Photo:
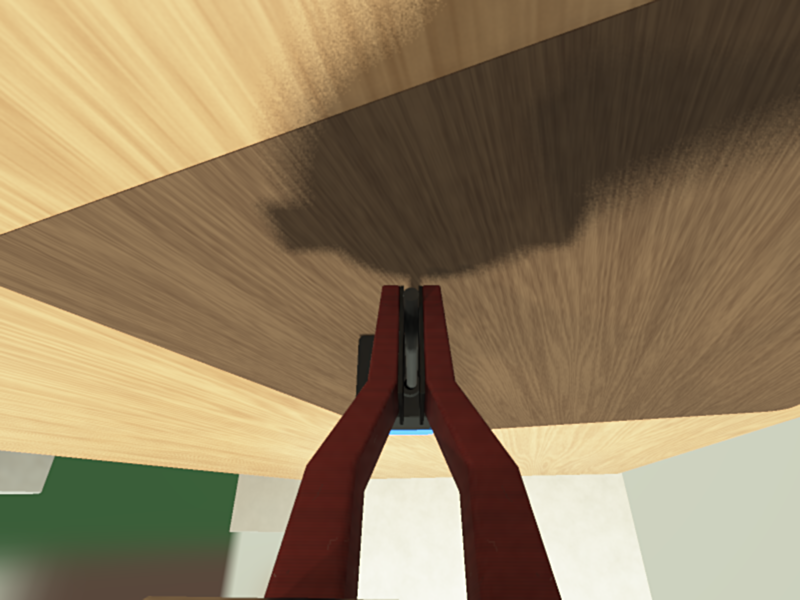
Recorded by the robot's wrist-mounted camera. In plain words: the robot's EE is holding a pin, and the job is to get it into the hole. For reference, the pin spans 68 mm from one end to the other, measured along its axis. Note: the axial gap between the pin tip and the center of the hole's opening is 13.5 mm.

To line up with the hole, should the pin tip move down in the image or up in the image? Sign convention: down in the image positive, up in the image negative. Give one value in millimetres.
-3.2
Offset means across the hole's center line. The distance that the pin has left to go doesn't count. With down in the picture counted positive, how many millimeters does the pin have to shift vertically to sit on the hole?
-3.2 mm
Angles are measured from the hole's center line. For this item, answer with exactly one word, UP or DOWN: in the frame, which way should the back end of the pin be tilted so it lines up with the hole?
DOWN
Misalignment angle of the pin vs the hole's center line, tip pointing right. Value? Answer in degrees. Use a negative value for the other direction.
0
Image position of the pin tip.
(411, 382)
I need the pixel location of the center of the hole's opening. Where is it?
(409, 383)
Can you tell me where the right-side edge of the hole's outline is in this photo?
(416, 383)
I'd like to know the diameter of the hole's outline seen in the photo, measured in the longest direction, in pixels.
12
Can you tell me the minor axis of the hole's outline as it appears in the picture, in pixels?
12
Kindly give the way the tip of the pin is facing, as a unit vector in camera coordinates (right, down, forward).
[0.02, 0.51, 0.86]
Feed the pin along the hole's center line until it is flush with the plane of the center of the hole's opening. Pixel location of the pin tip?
(411, 391)
